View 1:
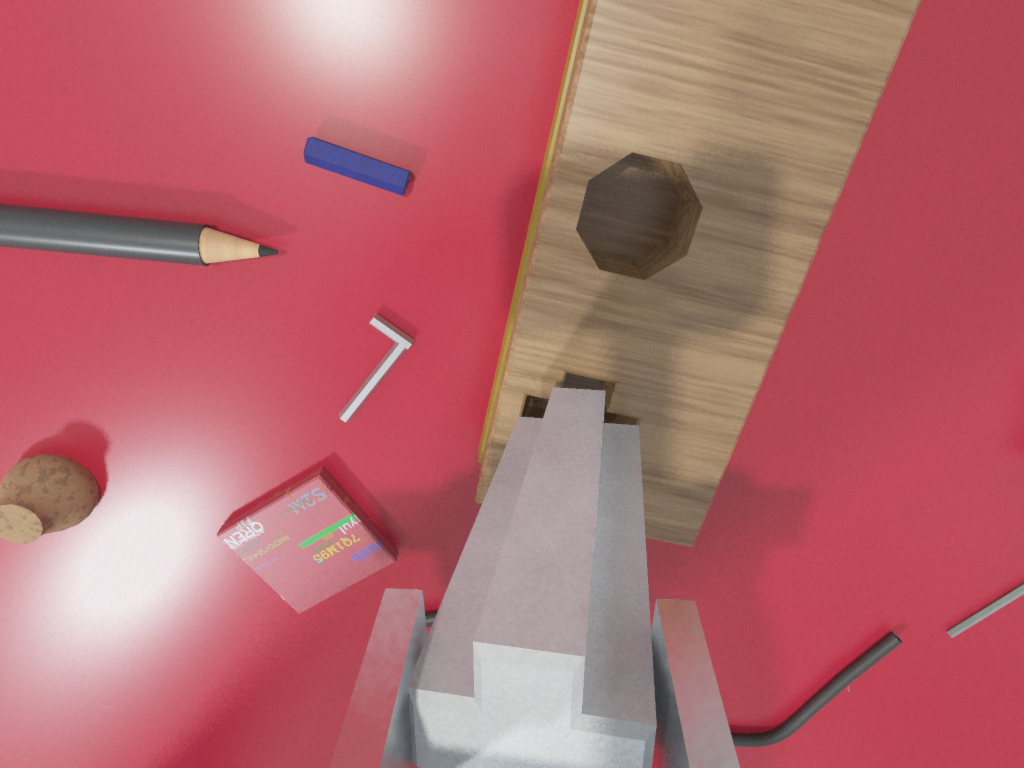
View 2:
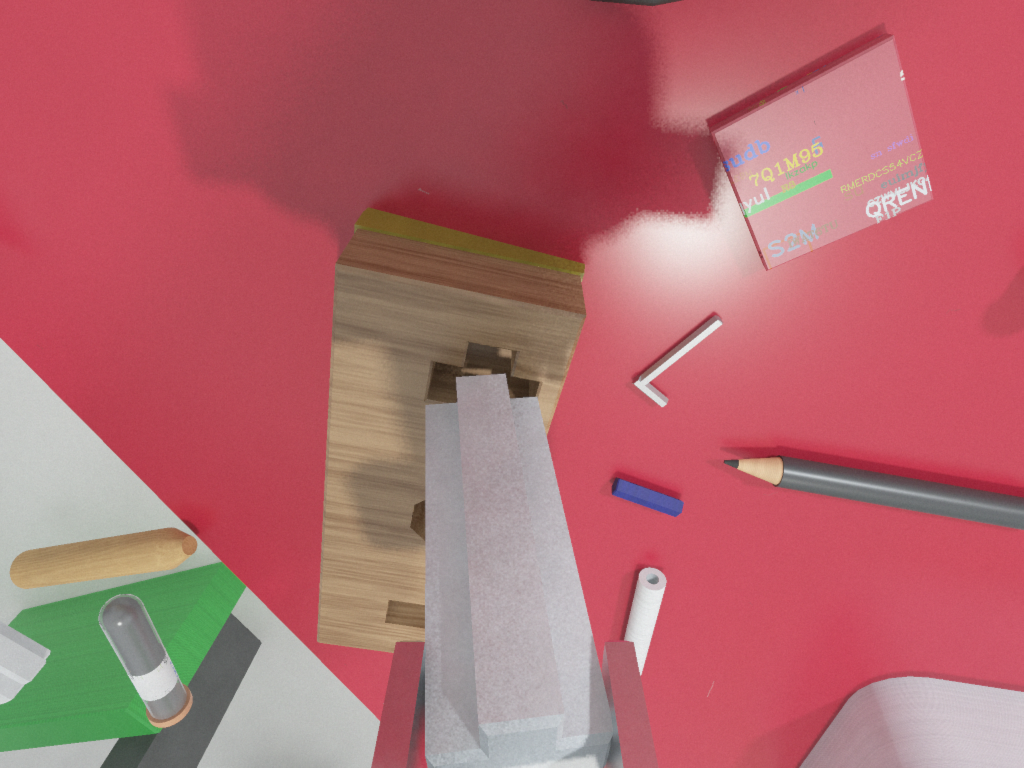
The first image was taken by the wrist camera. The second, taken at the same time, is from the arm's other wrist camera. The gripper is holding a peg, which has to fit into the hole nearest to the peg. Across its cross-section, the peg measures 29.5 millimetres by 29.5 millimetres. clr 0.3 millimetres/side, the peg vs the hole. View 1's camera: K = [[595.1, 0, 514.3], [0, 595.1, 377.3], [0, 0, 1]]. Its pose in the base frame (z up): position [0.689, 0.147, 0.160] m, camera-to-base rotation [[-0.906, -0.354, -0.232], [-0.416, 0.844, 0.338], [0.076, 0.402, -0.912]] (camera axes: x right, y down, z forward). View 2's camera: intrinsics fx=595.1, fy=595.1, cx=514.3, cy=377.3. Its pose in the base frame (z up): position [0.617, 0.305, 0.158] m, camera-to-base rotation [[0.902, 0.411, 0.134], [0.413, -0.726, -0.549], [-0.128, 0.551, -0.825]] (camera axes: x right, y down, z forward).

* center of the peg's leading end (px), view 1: [576, 442]
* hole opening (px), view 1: [576, 429]
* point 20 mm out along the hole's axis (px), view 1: [581, 469]
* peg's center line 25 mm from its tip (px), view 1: [568, 493]
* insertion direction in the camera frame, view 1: [0.03, -0.38, 0.92]
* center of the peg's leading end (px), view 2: [482, 415]
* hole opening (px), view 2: [482, 392]
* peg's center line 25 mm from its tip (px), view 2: [490, 484]
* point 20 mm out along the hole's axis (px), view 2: [477, 438]
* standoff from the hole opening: 9.1 mm
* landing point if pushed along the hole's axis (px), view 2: [484, 395]
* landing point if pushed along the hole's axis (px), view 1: [574, 425]
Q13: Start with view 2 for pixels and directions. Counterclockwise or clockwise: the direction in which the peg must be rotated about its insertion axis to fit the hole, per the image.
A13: clockwise
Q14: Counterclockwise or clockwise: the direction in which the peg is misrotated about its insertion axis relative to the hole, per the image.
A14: counterclockwise
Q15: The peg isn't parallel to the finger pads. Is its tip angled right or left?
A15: left
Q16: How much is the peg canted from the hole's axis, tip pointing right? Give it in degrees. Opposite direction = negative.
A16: -8
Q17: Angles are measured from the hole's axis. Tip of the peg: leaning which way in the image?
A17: Left
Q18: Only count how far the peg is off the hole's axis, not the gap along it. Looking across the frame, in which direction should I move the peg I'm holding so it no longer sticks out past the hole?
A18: To the left.
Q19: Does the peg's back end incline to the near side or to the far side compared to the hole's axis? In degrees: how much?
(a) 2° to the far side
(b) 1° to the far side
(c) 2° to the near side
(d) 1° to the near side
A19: a
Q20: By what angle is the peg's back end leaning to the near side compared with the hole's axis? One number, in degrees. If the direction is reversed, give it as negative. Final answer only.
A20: -2
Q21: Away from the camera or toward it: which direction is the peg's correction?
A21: Toward the camera.
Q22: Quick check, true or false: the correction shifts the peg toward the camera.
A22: True
